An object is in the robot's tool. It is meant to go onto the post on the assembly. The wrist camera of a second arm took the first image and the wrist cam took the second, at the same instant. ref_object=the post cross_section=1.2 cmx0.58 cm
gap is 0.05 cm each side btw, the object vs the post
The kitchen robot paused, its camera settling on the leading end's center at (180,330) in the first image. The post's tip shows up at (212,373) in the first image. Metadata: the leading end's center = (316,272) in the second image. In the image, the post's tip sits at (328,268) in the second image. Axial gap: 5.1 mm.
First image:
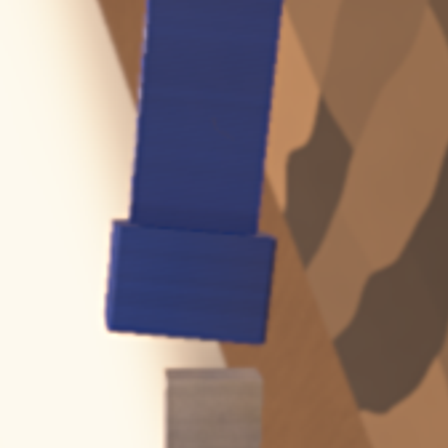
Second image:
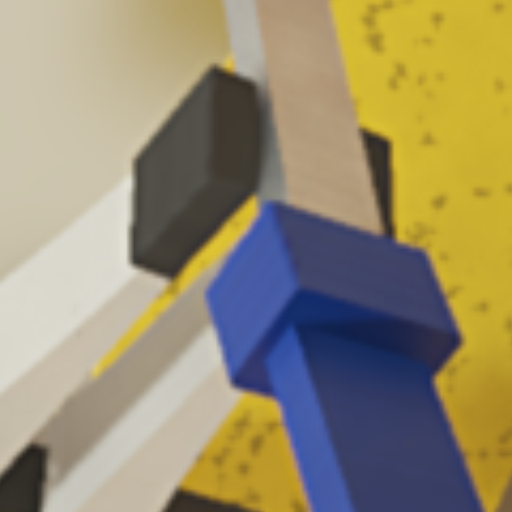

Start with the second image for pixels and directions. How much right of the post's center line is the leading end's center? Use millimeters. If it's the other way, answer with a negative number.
-1.3
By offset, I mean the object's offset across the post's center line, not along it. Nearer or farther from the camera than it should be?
nearer
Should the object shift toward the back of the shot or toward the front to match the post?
Toward the back
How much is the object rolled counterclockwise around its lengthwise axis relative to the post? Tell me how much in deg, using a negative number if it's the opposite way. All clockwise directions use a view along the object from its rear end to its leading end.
0
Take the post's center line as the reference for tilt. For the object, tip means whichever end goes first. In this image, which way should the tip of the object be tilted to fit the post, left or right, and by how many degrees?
Right, 6 degrees
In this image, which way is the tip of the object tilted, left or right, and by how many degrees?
Left, 6 degrees
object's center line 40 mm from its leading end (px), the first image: (213,9)
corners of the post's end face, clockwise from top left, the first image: (163,368), (255,367), (262,379), (167,380)
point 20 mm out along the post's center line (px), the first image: (216,217)
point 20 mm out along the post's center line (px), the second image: (355,404)
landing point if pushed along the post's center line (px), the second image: (310,240)
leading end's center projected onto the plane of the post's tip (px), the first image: (180,368)
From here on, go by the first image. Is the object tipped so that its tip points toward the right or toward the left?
Its tip points toward the left.
